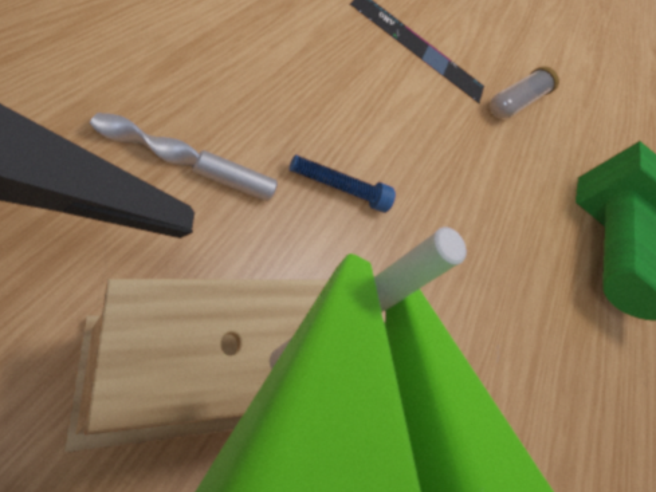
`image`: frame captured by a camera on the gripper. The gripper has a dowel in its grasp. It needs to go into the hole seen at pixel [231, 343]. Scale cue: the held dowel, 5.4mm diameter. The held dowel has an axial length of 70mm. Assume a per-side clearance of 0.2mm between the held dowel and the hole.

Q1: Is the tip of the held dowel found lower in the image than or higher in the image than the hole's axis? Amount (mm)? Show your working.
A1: Tip at [279, 361], hole at [231, 343]
Gap along the axis ≈ 24.3 mm
Pushed straight in, it lands at [242, 382]
Its miss has a component of 37.4 px toward the bottom of the picture
Scale that way ≈ 4.38 px/mm
Offset = 37.4 / 4.38 = 8.5 mm
Final answer: lower, 8.5 mm

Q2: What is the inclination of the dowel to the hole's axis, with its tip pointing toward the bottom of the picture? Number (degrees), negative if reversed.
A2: +1

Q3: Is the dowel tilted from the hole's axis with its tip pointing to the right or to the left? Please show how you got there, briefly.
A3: Tip at [279, 361]
50 mm back along its center line: [384, 290]
If it were straight, that would be at [395, 295]
The difference has a component of 11.4 px to the left
At about 5.07 px/mm, that's 11.4 / 5.07 = 2.2 mm
Its back end leans asin(2.2 / 50) = 3° that way, so its tip points to the right
Final answer: right

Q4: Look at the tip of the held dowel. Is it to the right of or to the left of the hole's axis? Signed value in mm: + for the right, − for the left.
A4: +4.6
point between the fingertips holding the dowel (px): [378, 276]
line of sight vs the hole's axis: 22°
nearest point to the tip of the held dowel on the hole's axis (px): [265, 318]
